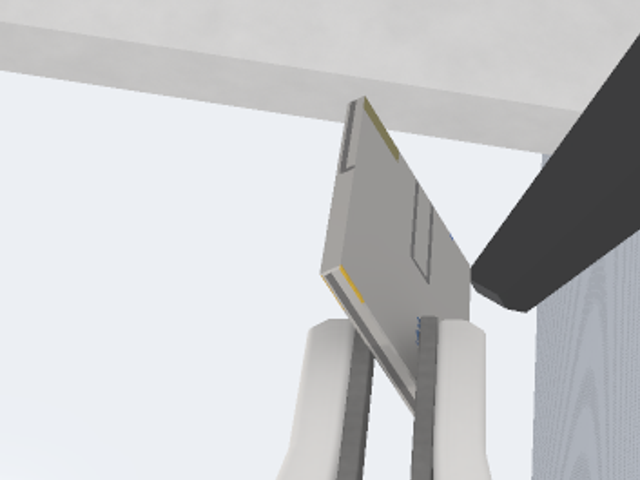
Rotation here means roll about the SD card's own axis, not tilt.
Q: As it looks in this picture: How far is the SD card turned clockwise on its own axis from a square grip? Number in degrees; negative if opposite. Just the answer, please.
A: -27
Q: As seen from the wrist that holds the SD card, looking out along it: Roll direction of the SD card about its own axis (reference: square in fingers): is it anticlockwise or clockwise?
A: anticlockwise
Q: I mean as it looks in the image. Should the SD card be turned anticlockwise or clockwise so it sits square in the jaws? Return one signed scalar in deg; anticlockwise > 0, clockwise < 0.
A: -27
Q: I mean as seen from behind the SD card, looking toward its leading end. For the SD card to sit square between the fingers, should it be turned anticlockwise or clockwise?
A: clockwise
